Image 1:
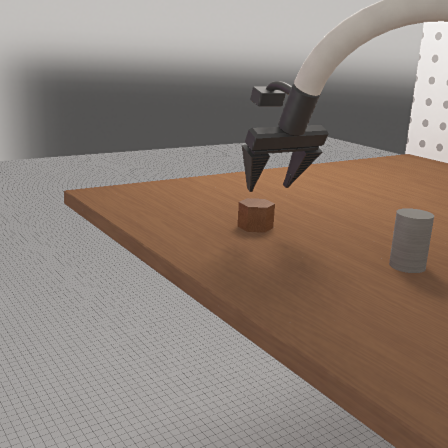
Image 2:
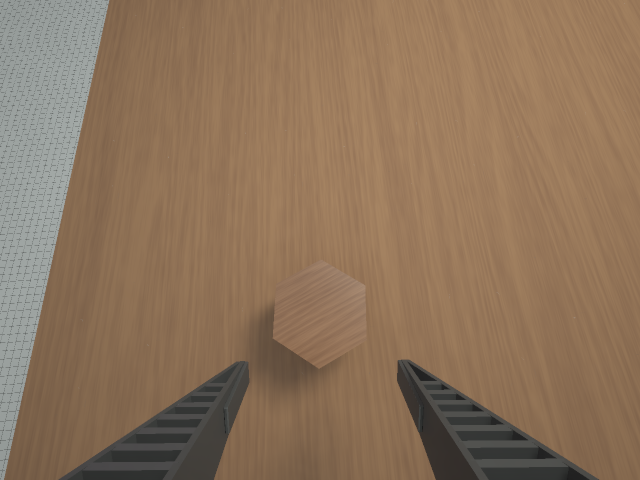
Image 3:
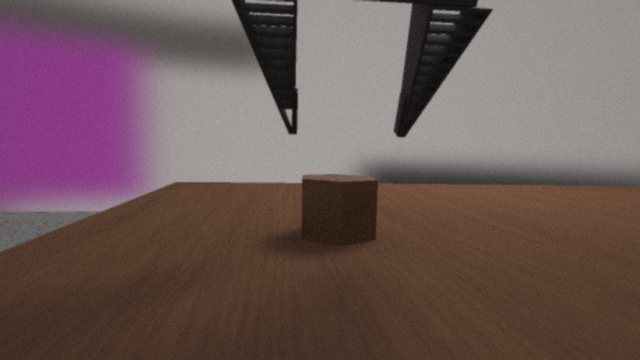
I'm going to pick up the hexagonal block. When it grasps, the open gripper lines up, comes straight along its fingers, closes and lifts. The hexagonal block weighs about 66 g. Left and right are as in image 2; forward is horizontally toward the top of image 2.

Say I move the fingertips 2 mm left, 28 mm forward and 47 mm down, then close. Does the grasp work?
Yes.
